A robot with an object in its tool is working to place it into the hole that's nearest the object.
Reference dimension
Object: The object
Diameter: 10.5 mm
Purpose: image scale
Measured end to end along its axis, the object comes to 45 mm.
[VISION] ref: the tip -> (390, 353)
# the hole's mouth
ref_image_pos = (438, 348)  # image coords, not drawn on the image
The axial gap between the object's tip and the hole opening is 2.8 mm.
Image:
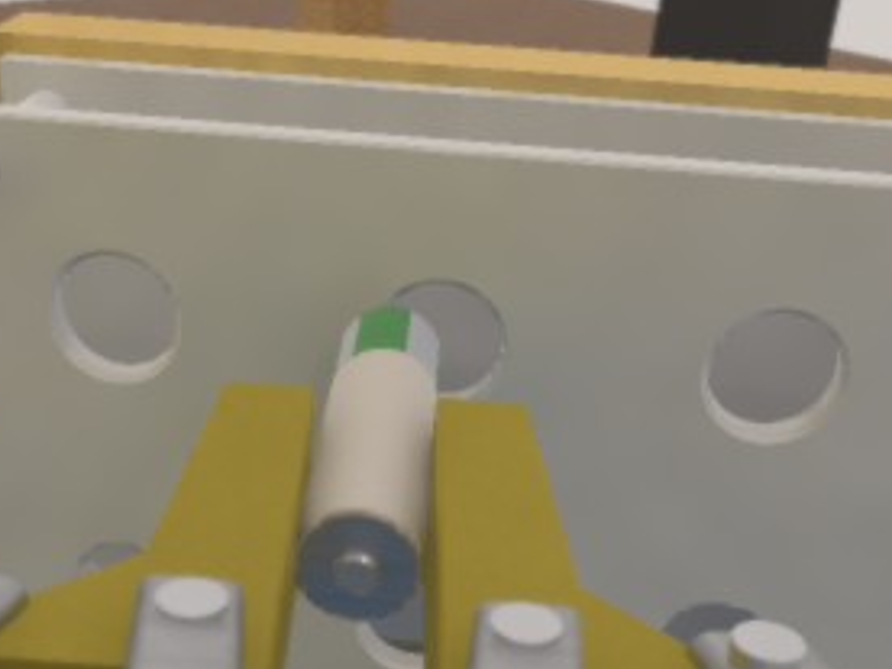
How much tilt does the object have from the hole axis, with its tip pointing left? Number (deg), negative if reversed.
2
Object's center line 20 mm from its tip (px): (377, 436)
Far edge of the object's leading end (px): (380, 396)
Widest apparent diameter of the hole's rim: 126 px
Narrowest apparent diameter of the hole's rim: 119 px
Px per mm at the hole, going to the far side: 8.9
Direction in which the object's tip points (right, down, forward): [0.08, -0.56, 0.83]
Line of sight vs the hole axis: 22°
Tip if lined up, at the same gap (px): (436, 357)
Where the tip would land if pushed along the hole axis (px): (393, 343)
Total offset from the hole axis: 5 mm
